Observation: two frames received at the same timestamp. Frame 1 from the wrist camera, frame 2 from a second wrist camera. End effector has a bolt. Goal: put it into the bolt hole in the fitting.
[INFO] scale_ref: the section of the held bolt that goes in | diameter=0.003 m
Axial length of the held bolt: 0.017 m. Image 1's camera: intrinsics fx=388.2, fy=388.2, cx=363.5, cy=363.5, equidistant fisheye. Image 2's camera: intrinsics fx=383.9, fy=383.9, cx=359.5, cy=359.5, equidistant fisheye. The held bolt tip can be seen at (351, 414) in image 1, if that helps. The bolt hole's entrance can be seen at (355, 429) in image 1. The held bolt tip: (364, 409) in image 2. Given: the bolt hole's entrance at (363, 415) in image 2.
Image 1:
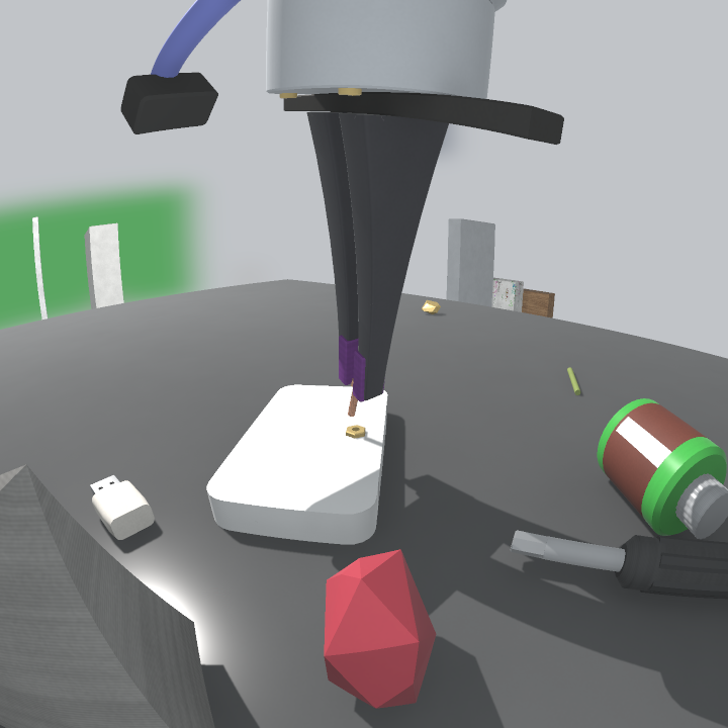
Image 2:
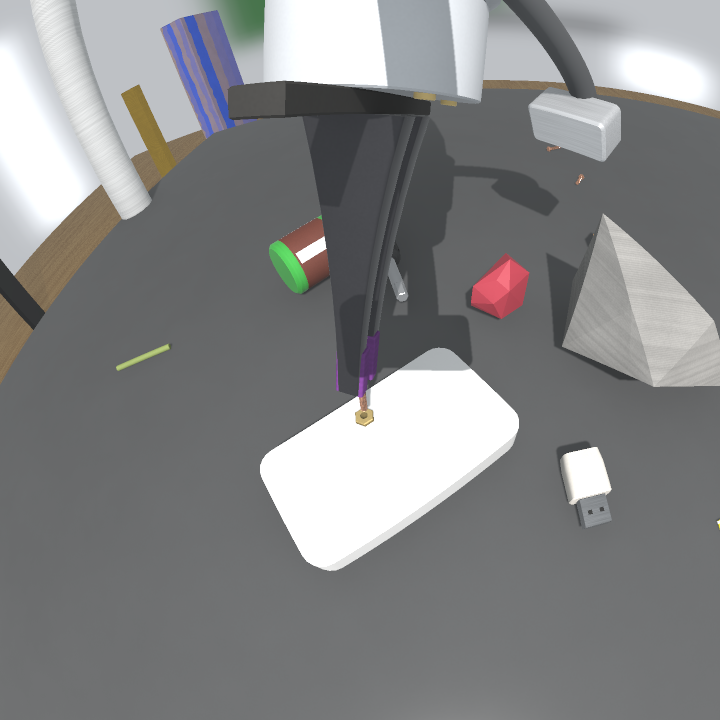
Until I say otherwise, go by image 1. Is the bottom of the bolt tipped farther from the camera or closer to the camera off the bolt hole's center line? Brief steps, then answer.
Bottom at (351, 414)
10 mm back along its center line: (355, 395)
If it were straight, that would be at (350, 391)
The difference has a component of 2.5 px closer to the camera
At about 0.98 px/mm, that's 2.5 / 0.98 = 2.6 mm
Its back end leans asin(2.6 / 10) = 15° that way, so its bottom points farther from the camera
So: farther
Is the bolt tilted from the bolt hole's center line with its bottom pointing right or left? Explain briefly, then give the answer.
Bottom at (351, 414)
10 mm back along its center line: (355, 395)
If it were straight, that would be at (350, 391)
The difference has a component of 4.4 px right
At about 2.56 px/mm, that's 4.4 / 2.56 = 1.7 mm
Its back end leans asin(1.7 / 10) = 10° that way, so its bottom points left
So: left
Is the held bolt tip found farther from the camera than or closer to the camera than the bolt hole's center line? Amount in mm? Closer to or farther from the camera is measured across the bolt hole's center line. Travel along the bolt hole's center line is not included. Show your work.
Image 1: bottom at (351, 414), bolt hole at (355, 429)
Image 2: bottom at (364, 409), bolt hole at (363, 415)
Let g be the gap along the axis, d the offset away from image 1's camera, and s the offset to the right in image 1
s ≈ -1.8 mm
In image 1 it looks 5.9 mm out along the axis: 0.88 g + 0.47 d = 5.9
In image 2 it looks 1.1 mm across the axis (right is positive): -0.94 d - 0.35 s = 1.1
Solving: g = 7.0 mm, d = -0.5 mm
So: closer, 0.5 mm
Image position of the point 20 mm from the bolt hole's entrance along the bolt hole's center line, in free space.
(355, 384)
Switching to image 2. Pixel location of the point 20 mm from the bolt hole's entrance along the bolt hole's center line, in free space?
(353, 390)
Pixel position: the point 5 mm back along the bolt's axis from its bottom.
(363, 400)
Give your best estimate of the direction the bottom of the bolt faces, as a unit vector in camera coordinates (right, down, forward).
[0.10, 0.82, 0.57]
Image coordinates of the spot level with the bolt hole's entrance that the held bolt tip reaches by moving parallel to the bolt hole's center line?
(367, 417)
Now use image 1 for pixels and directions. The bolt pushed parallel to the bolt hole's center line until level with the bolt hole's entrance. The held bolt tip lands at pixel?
(351, 429)
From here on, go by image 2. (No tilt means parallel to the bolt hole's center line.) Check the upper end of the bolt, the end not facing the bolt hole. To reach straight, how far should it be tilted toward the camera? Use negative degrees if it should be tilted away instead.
15°
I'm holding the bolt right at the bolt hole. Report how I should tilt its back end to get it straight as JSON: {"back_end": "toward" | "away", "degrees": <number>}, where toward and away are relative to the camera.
{"back_end": "toward", "degrees": 15}
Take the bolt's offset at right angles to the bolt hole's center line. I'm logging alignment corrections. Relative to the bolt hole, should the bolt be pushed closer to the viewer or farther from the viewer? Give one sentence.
It should be pushed farther from the viewer.
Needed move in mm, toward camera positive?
-1.5 mm
